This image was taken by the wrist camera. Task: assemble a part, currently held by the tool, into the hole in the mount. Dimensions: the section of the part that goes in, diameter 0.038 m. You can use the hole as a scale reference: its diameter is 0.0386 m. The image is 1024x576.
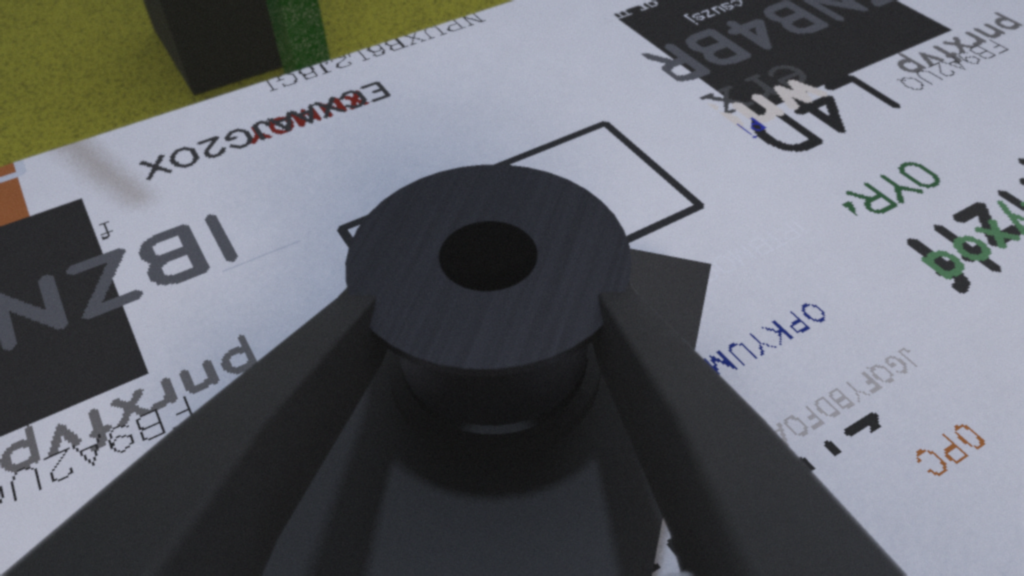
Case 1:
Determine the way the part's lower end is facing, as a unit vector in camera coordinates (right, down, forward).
[0.02, 0.68, 0.74]

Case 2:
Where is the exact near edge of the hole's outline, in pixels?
[499, 433]

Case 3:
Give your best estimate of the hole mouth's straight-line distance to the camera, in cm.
17.3 cm

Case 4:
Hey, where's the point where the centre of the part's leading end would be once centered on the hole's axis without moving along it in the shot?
[493, 342]

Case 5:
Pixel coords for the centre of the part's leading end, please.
[493, 346]

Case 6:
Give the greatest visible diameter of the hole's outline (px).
185 px

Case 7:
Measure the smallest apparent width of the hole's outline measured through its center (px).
146 px

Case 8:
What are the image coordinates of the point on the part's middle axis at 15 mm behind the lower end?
[490, 297]

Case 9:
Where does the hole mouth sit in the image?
[494, 354]

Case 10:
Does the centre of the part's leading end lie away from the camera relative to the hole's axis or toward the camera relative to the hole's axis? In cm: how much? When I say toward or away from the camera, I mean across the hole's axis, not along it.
Toward, 0.12 cm

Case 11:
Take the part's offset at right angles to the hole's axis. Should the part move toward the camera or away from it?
away

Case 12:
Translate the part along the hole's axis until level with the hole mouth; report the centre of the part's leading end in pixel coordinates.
[494, 359]

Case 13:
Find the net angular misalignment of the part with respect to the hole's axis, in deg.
0°
